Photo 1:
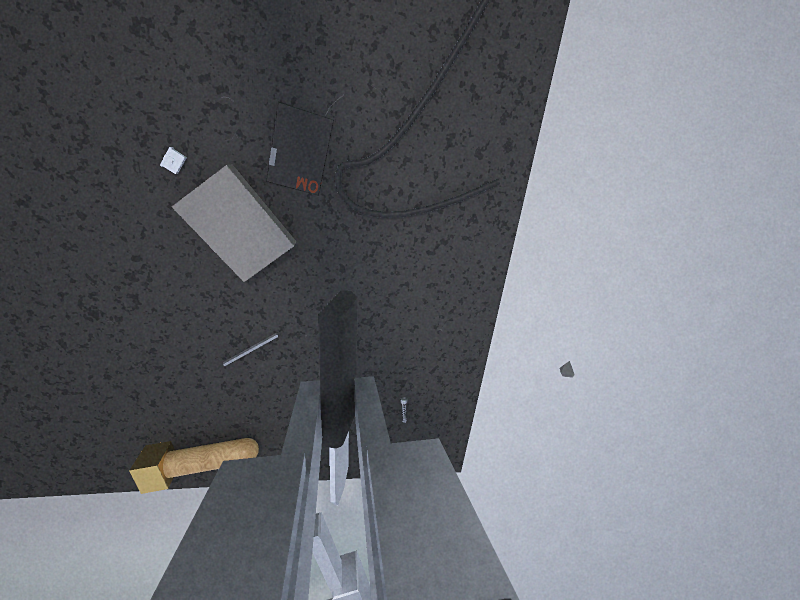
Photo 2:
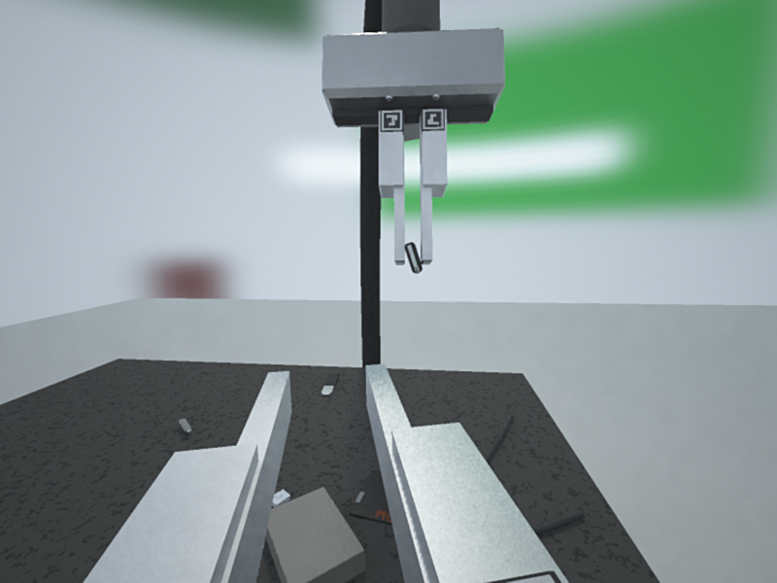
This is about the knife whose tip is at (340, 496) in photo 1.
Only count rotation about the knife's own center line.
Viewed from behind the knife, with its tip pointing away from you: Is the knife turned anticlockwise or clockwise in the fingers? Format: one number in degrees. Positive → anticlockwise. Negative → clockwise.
-18
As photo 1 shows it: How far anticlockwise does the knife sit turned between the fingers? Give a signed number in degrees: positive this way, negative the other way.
-18
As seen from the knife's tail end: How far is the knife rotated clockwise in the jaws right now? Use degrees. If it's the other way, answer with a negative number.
+18
